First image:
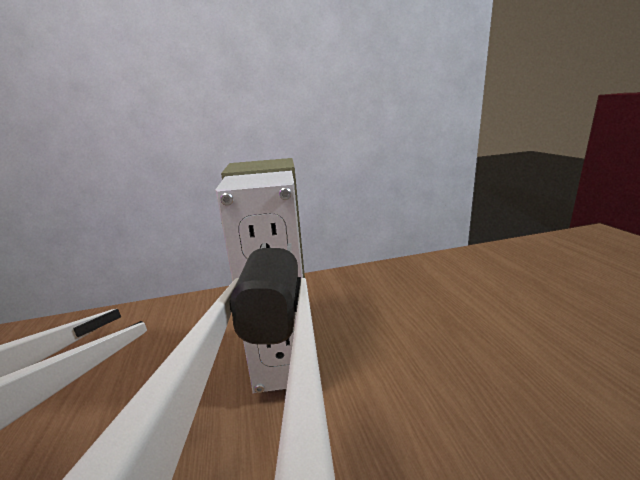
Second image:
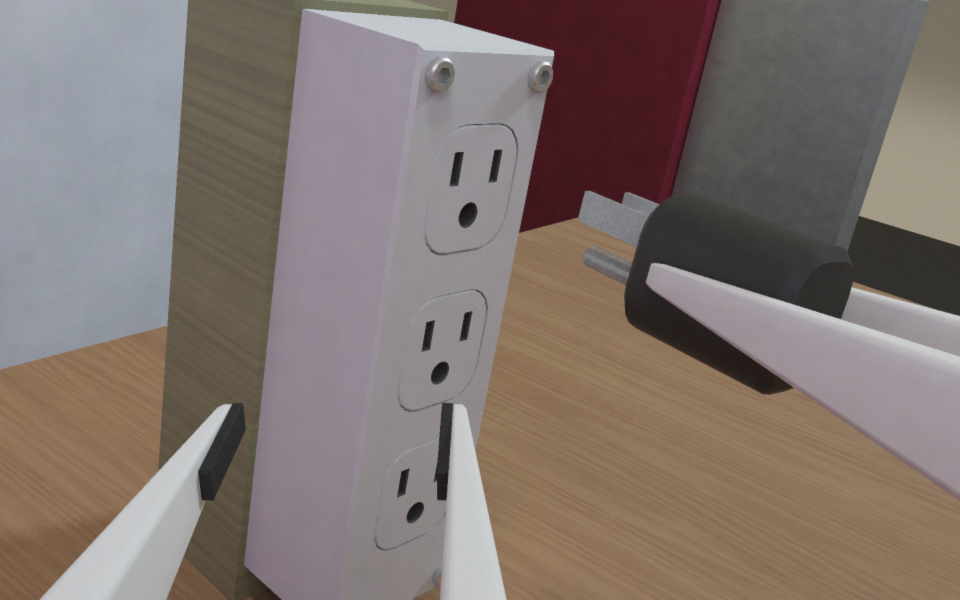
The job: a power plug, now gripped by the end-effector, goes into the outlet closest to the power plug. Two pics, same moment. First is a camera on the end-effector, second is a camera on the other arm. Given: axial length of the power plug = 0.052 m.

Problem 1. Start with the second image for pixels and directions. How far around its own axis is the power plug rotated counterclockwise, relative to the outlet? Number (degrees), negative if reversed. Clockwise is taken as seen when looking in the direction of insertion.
-4
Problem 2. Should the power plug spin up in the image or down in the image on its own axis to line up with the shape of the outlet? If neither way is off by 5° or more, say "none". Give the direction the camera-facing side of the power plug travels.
none
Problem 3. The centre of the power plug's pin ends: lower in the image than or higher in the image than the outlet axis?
Higher
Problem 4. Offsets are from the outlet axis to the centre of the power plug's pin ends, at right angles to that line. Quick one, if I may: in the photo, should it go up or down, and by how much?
Down, 2.3 mm
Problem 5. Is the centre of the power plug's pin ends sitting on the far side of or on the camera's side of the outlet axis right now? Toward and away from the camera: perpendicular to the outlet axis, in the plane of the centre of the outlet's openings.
Far side
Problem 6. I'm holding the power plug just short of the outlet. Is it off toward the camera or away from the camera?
It's off away from the camera.
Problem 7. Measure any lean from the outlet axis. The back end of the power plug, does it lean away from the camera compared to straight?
No
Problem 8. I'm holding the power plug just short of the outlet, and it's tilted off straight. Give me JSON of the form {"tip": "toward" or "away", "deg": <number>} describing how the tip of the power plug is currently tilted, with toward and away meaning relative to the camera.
{"tip": "away", "deg": 6}
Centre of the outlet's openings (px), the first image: [263, 238]
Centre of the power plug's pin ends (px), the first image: [277, 257]
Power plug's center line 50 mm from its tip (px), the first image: [262, 313]
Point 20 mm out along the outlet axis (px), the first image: [262, 252]
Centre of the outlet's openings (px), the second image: [472, 190]
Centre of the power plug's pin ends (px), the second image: [596, 229]
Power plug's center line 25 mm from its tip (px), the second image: [690, 270]
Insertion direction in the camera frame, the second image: [-0.72, -0.36, 0.59]
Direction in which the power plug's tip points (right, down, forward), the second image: [-0.64, -0.37, 0.67]
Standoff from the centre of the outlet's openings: 28.7 mm
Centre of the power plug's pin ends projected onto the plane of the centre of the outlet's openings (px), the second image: [496, 188]
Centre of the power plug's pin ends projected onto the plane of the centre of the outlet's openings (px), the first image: [278, 237]
